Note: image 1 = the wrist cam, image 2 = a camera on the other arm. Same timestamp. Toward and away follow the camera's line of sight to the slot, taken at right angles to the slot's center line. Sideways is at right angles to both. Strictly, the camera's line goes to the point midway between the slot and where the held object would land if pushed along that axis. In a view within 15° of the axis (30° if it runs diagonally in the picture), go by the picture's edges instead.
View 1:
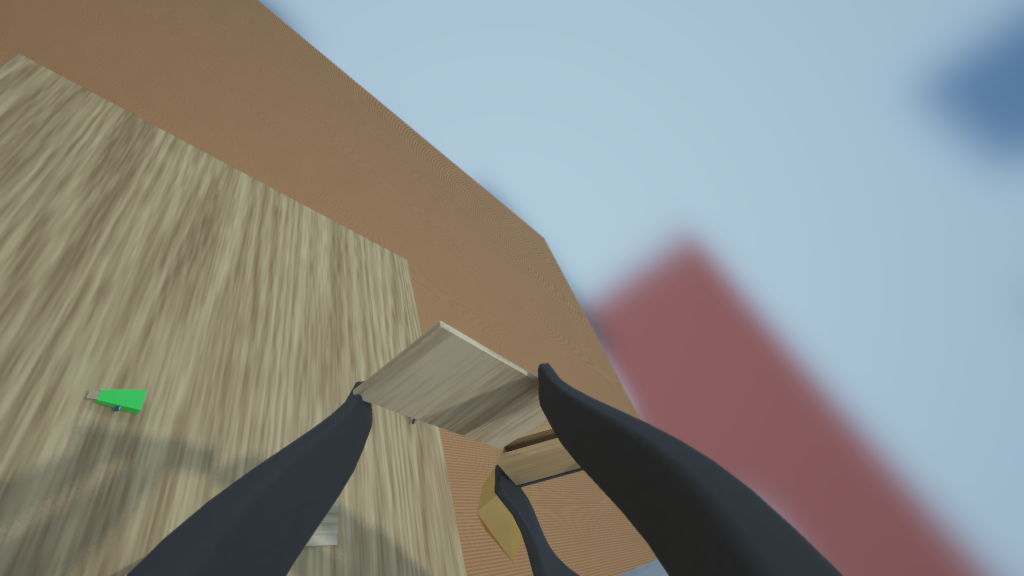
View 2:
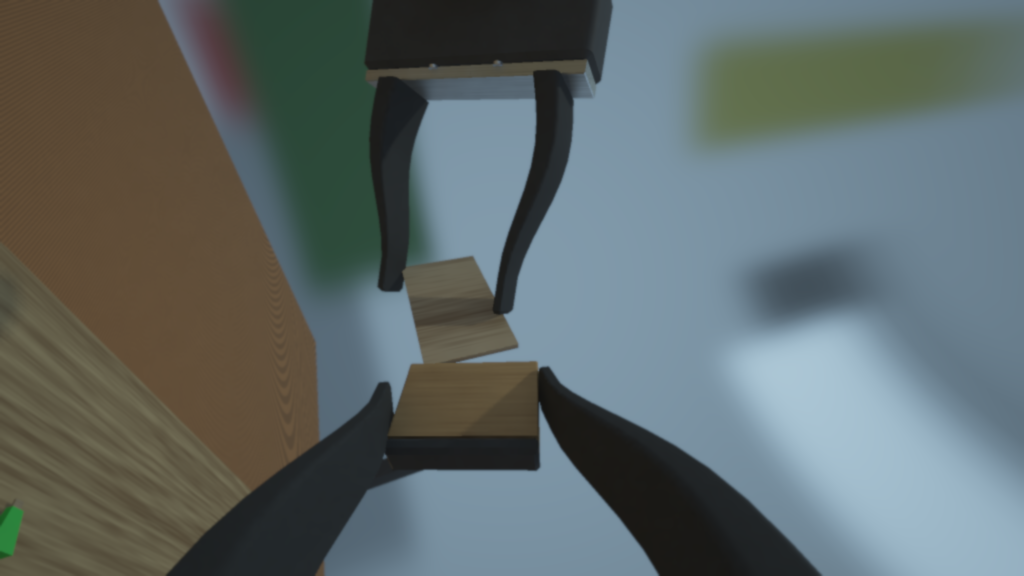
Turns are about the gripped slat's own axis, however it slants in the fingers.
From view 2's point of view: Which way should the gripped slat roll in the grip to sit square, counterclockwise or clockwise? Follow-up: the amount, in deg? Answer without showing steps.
7° counterclockwise

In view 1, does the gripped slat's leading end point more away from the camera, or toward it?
Away

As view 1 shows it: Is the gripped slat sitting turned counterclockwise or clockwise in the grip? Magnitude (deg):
7° counterclockwise

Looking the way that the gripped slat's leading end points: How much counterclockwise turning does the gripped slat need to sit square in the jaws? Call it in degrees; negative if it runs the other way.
-7

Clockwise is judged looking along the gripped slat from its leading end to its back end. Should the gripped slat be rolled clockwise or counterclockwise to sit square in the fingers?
Counterclockwise
